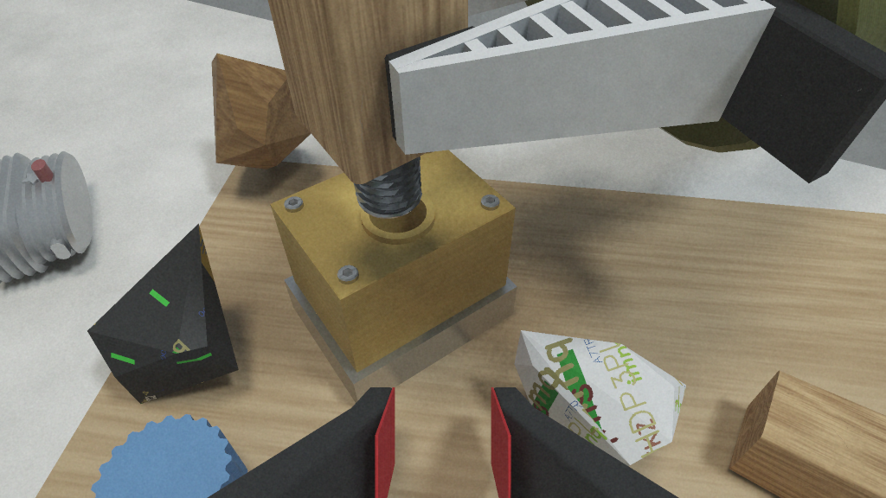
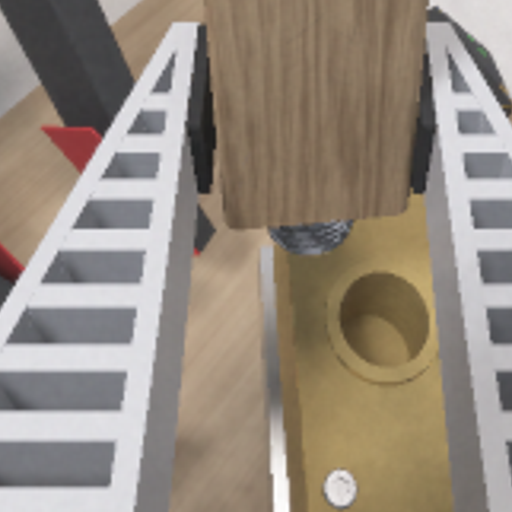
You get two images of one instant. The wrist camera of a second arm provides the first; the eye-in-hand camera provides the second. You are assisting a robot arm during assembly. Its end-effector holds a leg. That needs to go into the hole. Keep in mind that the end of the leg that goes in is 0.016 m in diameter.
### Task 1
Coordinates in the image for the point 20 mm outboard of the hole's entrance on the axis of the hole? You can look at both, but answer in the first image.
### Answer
(393, 157)
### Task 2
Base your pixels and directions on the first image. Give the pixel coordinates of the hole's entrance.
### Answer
(397, 212)
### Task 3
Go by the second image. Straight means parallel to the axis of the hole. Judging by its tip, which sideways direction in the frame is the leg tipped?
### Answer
Right
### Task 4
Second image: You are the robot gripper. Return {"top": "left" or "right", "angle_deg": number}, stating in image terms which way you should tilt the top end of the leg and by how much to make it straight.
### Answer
{"top": "right", "angle_deg": 6}
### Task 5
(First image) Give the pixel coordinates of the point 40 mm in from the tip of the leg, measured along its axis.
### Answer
(371, 47)
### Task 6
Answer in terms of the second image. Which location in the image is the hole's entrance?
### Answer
(384, 317)
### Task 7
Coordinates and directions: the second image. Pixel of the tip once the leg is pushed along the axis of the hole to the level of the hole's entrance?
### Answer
(299, 267)
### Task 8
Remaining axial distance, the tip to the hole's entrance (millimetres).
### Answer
23 mm
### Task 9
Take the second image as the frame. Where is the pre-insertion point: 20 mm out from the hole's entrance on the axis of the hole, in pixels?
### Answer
(401, 275)
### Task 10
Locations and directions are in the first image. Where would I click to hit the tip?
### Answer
(389, 195)
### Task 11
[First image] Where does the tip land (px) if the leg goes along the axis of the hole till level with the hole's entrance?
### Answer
(395, 258)
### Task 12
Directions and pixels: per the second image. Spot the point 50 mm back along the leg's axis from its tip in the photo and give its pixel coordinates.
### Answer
(309, 29)
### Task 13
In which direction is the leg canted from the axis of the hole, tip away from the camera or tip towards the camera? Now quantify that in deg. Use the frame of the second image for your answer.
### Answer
Towards, 1°
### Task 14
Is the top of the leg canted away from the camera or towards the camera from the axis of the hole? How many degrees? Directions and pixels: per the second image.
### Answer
Away, 1°
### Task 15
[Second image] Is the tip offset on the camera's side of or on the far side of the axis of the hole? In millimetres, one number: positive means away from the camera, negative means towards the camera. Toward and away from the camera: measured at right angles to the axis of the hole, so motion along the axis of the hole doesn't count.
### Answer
3
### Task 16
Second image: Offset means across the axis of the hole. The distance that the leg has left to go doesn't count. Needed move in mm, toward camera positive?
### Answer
3 mm
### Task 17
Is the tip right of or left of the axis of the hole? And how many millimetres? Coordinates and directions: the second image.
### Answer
Left, 18 mm
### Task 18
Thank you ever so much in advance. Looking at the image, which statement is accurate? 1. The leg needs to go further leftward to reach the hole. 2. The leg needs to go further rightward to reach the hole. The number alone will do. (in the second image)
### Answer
2
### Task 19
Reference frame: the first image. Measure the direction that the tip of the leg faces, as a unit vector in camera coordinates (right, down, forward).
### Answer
[0.00, 0.59, 0.80]
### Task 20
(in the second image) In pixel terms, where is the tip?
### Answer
(309, 213)
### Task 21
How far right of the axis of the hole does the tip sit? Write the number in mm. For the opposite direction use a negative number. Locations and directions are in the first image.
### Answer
-2
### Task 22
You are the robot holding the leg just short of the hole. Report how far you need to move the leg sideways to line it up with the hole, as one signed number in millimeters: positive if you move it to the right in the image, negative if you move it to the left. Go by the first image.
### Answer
+2 mm
